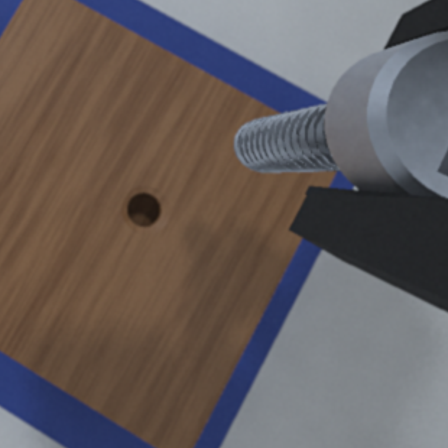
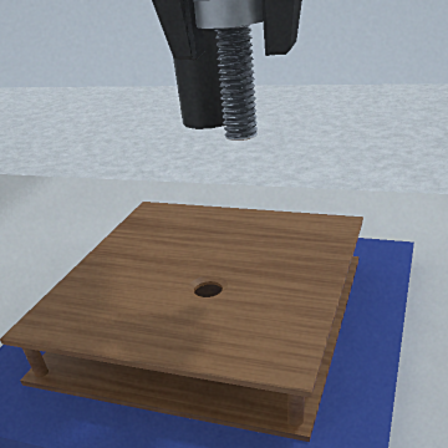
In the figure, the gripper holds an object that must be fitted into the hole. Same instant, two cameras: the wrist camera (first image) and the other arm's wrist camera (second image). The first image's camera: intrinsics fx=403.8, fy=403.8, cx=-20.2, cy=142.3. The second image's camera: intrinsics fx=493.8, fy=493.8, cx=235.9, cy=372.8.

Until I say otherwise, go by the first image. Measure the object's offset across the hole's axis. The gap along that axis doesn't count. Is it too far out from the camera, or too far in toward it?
Too far out from the camera, 1.5 mm.
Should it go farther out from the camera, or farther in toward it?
Farther in toward the camera, 1.5 mm.
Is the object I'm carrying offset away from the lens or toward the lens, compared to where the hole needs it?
It's offset away from the lens.
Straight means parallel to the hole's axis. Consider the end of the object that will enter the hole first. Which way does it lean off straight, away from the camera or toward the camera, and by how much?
Away from the camera, 2°
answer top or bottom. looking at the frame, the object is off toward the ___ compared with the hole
top
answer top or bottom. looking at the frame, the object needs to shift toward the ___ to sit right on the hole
bottom
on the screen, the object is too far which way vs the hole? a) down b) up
b
